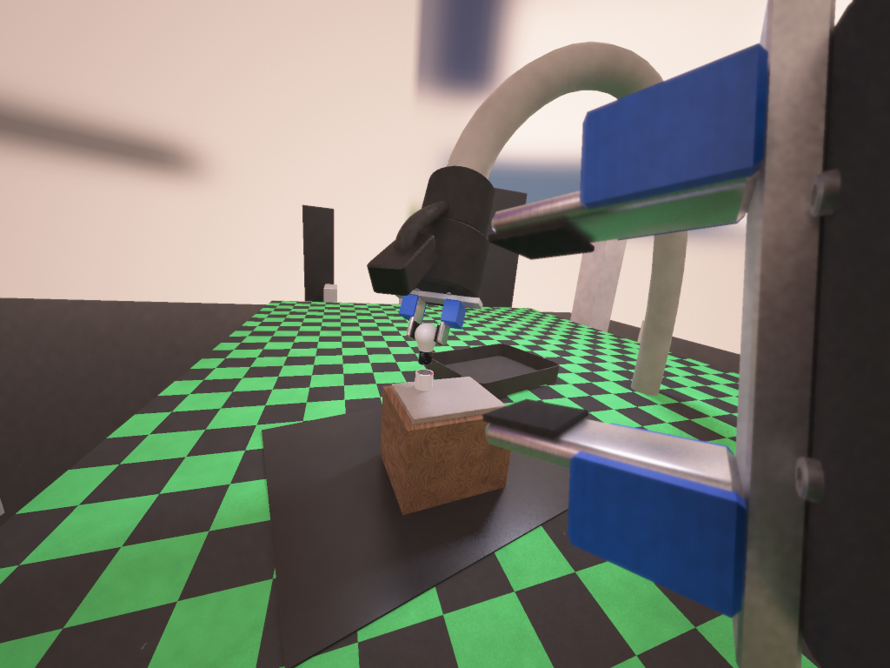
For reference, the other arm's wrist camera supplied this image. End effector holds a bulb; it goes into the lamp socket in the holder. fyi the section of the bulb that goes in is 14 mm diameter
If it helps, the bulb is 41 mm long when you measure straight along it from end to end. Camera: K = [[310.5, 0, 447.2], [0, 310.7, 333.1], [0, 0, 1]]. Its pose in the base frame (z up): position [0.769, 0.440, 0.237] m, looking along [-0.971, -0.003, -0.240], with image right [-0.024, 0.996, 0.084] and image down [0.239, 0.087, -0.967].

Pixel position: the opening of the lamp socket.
(424, 372)

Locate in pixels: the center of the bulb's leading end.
(424, 363)

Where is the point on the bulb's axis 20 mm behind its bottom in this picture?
(426, 344)

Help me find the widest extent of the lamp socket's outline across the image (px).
15

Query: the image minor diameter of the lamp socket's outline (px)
5

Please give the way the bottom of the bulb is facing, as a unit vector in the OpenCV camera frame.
[-0.08, 0.97, 0.24]

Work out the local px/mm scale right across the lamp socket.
1.0

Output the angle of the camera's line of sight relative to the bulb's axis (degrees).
70

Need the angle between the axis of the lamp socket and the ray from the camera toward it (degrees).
69

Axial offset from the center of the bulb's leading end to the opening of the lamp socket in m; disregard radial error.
0.010 m

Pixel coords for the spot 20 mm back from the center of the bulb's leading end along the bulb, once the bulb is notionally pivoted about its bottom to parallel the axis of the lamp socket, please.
(426, 344)

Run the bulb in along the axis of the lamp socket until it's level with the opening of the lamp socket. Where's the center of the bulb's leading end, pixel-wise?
(424, 372)

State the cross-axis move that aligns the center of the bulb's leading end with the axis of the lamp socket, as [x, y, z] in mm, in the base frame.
[-0.8, 0.4, 0.0]

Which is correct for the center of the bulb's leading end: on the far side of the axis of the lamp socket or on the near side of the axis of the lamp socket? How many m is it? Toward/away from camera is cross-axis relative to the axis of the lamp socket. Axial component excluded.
Hard to tell from this view: probably between 0.007 m to the near side and 0.005 m to the far side. A closer look or another angle would help.

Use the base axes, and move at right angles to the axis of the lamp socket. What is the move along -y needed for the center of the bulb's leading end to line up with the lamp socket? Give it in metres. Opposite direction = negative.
0.000

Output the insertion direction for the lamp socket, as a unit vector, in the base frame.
[0.00, 0.00, -1.00]
